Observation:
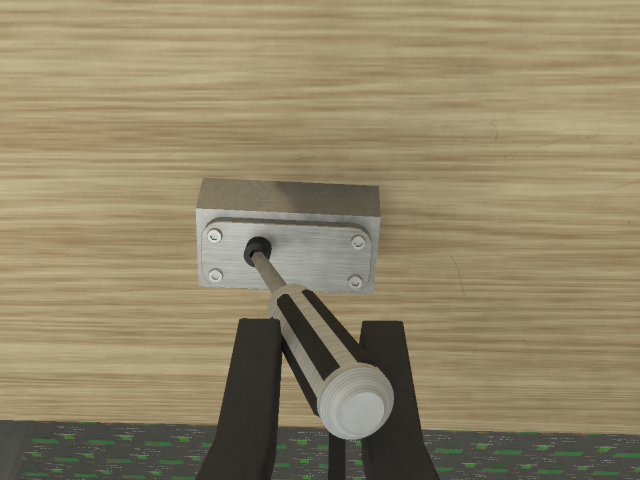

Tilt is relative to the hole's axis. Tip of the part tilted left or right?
Left
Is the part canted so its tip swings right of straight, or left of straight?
Left
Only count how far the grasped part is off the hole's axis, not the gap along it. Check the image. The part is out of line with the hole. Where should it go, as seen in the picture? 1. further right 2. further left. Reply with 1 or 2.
2
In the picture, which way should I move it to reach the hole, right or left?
left
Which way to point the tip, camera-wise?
Toward the camera.
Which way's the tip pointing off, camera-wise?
Away from the camera.
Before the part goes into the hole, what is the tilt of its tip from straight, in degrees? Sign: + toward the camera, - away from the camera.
-14°
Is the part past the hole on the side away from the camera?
No
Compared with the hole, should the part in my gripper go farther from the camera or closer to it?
It should go farther from the camera.
